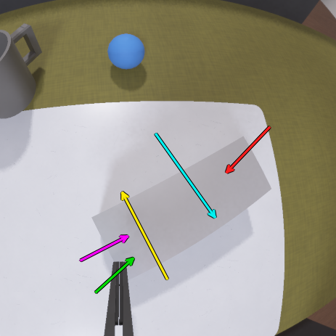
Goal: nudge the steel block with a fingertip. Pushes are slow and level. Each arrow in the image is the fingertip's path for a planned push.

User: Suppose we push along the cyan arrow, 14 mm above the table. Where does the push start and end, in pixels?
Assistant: From (155, 134) to (214, 216)

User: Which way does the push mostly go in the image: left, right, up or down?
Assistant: down

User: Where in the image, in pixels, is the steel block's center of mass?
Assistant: (185, 206)

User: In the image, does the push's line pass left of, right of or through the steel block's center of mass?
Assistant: Right of it

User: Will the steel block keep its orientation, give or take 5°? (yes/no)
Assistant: no
